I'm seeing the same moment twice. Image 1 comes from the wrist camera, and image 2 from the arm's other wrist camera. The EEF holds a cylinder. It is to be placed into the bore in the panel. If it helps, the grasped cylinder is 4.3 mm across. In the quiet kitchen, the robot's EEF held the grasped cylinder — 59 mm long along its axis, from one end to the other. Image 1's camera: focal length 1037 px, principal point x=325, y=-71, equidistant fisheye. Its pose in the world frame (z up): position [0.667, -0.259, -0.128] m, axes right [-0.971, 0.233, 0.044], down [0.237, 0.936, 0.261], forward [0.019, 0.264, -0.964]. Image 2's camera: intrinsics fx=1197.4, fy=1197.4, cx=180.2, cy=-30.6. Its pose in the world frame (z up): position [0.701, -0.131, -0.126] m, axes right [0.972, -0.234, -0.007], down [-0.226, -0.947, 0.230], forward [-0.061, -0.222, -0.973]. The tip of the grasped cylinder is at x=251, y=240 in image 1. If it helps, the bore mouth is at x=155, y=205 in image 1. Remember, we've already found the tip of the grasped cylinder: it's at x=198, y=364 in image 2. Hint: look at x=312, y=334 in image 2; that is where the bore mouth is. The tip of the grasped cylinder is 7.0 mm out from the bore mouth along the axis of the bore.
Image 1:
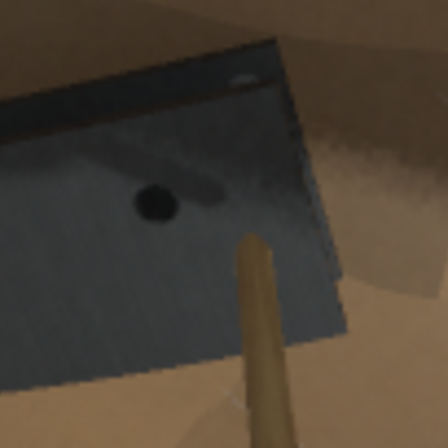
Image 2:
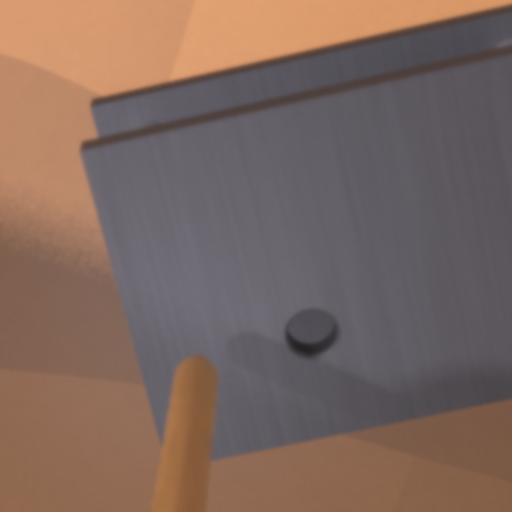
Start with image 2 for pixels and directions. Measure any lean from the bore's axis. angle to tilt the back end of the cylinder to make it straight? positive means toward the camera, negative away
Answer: -3°
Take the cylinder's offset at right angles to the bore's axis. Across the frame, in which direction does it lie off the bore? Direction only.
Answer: left
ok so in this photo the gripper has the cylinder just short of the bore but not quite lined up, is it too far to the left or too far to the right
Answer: too far to the left
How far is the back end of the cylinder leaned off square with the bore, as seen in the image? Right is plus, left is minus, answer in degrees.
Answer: -4°
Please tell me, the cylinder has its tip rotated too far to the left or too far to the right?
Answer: Too far to the right.
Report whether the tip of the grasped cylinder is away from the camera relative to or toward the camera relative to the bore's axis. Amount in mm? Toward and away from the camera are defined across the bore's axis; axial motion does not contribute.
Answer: toward, 2.0 mm
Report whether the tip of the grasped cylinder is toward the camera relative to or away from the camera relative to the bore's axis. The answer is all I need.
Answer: toward
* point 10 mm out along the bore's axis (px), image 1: x=146, y=248
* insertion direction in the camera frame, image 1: [-0.04, -0.26, 0.96]
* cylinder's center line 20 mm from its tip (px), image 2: x=182, y=485
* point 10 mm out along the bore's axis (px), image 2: x=322, y=388
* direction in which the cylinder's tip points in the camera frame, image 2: [0.08, -0.18, 0.98]
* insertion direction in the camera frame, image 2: [0.01, -0.23, 0.97]
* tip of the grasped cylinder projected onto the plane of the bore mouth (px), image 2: x=197, y=327
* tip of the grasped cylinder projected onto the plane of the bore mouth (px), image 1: x=252, y=210
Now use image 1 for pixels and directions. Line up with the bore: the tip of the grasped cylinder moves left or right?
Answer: left
